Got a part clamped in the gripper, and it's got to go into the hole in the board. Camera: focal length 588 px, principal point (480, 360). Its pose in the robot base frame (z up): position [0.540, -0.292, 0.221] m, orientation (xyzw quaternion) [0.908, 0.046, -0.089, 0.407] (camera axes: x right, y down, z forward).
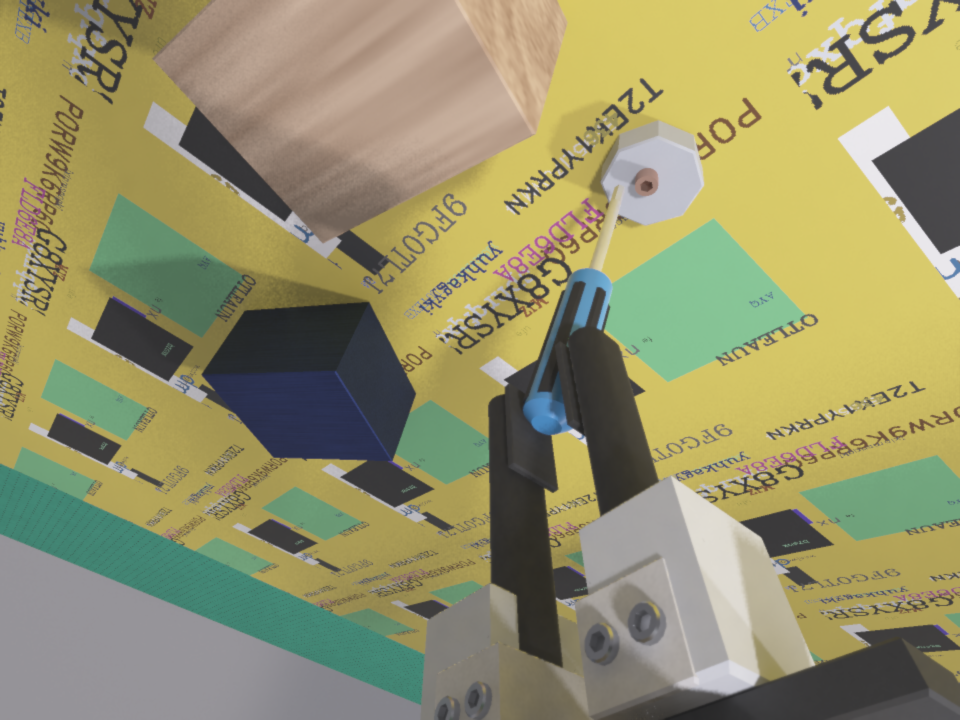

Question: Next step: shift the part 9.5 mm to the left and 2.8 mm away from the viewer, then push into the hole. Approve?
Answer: No. That move goes the wrong way. Tilt the part's back end 7° to the right, pivoting on its tip. Roll it 6° anticlockwise, as seen from its back end. Move the part 9.5 mm to the right and 2.8 mm away from the viewer. Then guide it straight in.
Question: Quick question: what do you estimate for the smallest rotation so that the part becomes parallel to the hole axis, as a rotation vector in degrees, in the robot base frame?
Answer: [-1, 7, 0]
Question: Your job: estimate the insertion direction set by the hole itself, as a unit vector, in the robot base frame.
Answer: [0.00, 0.00, -1.00]
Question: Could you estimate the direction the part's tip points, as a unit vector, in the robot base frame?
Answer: [0.12, 0.01, -0.99]
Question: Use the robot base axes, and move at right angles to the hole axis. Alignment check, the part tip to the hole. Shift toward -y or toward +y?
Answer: -y
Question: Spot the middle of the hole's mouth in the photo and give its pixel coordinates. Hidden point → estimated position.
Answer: (646, 186)
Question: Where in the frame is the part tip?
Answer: (619, 188)
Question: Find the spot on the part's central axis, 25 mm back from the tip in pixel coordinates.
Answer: (607, 228)
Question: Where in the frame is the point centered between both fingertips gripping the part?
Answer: (551, 378)
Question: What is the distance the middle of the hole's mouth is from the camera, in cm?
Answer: 23.6 cm
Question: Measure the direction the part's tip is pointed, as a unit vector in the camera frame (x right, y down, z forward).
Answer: [0.31, -0.72, 0.62]
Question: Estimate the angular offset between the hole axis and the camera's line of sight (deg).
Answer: 31
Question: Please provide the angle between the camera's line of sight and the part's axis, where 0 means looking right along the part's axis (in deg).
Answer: 32
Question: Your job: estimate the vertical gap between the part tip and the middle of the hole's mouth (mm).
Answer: 6.1
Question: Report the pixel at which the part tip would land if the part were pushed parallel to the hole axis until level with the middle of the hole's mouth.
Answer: (620, 180)
